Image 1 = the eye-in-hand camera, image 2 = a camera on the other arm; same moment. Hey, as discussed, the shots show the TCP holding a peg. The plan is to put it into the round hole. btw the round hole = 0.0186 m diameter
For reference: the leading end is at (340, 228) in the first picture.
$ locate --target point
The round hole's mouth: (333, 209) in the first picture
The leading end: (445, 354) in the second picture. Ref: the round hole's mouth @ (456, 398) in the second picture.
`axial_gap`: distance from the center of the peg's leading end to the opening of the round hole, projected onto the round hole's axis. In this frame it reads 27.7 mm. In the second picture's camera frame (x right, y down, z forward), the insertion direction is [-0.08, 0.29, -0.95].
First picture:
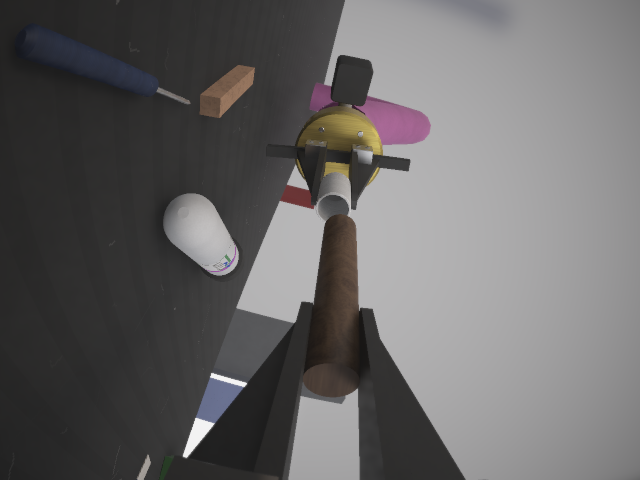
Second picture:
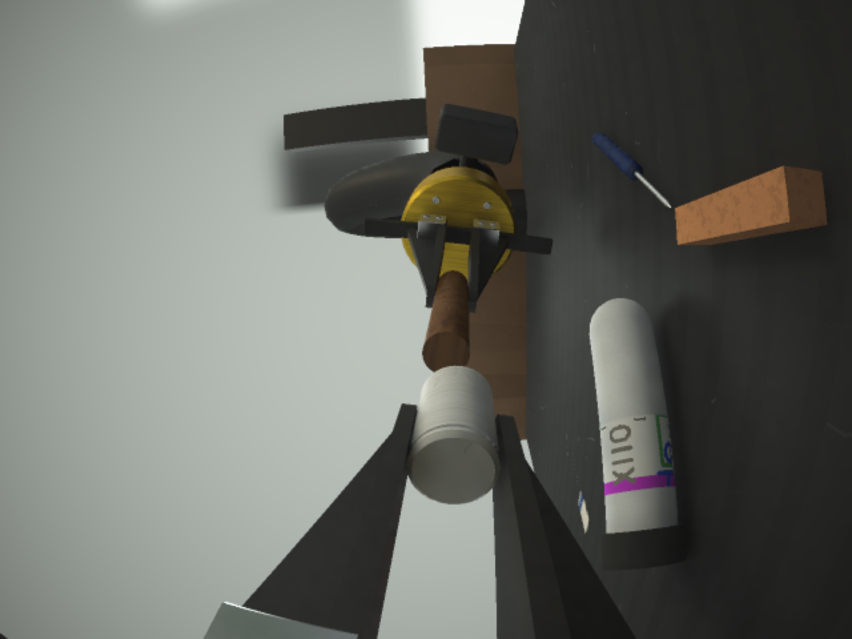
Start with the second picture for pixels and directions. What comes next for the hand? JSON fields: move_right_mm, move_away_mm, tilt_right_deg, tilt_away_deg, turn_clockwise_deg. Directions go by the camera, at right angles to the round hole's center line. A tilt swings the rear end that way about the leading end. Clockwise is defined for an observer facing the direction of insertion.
{"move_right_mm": 4.4, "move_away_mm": 2.8, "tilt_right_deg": 0, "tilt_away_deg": 2, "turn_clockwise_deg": 0}
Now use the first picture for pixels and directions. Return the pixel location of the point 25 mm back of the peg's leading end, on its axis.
(338, 253)
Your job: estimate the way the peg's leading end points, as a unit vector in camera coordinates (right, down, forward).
[0.07, -0.49, 0.87]
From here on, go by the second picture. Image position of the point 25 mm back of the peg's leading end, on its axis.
(448, 329)
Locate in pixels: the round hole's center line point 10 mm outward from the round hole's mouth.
(457, 383)
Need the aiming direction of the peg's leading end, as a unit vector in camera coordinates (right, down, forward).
[-0.08, 0.32, -0.94]
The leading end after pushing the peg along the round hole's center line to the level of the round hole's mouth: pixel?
(442, 388)
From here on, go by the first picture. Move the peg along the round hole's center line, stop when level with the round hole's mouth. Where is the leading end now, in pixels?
(341, 206)
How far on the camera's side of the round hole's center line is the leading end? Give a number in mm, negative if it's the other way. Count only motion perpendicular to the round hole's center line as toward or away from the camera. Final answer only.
2
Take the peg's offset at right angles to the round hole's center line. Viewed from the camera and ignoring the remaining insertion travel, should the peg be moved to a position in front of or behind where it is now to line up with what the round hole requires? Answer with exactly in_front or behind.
behind
